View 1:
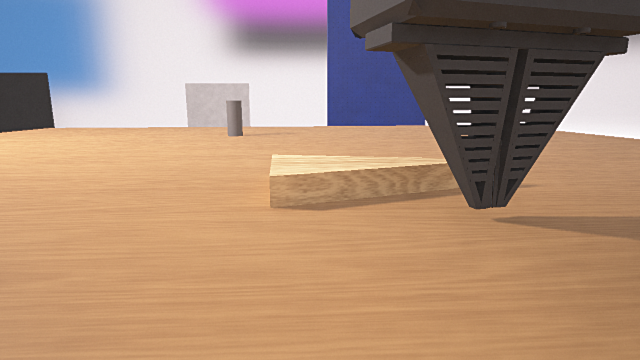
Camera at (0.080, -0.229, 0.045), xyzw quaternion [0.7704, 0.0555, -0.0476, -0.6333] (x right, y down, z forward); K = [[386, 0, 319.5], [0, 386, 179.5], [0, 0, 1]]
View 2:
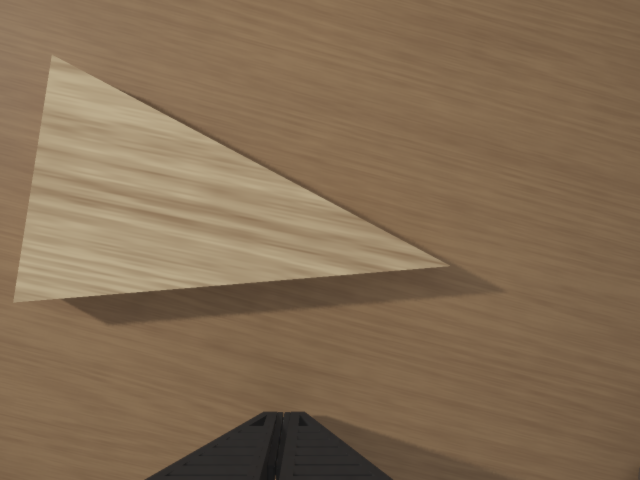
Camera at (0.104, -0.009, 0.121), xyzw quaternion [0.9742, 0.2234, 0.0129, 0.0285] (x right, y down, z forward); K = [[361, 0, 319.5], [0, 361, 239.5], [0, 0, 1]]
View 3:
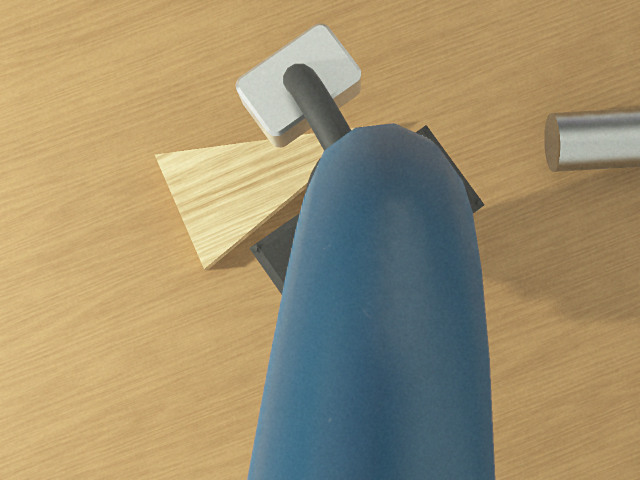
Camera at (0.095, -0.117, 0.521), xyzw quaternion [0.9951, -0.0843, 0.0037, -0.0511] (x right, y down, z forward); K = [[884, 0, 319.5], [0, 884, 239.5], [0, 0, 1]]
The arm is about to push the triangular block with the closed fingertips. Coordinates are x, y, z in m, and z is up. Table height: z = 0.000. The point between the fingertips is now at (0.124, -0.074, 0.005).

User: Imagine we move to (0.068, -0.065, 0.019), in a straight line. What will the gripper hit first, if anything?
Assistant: Nothing

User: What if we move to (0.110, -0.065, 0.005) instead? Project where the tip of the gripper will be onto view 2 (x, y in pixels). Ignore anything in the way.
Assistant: (257, 378)

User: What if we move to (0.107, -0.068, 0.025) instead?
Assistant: (232, 416)

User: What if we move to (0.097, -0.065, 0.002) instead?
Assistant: (222, 358)
